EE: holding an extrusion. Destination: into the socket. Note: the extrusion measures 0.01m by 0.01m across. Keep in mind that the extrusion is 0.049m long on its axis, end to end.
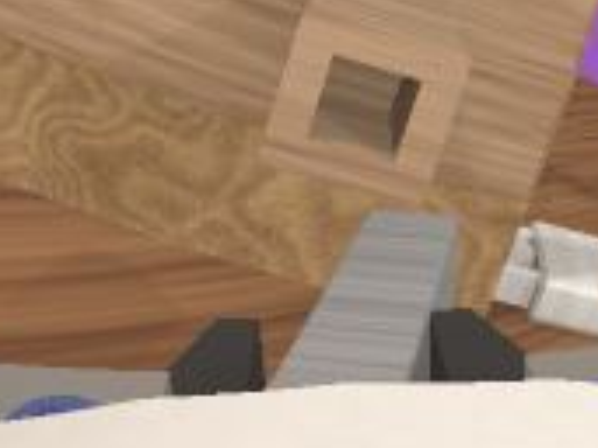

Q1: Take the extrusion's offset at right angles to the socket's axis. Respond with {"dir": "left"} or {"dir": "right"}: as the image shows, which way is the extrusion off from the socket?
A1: {"dir": "right"}

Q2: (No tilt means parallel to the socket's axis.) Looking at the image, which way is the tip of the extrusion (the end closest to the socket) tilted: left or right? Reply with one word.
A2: right

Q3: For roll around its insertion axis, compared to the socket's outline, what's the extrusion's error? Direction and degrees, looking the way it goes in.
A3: Counterclockwise 17°

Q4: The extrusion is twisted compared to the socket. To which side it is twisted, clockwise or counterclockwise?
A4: Counterclockwise

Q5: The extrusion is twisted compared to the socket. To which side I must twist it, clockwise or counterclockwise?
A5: Clockwise

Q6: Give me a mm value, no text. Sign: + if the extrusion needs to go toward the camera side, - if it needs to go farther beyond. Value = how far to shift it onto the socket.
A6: 13.4

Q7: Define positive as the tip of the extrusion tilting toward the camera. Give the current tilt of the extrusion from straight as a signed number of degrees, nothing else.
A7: -5

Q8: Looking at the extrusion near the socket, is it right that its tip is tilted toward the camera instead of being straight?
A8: No

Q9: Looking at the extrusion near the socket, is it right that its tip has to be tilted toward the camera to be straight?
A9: Yes
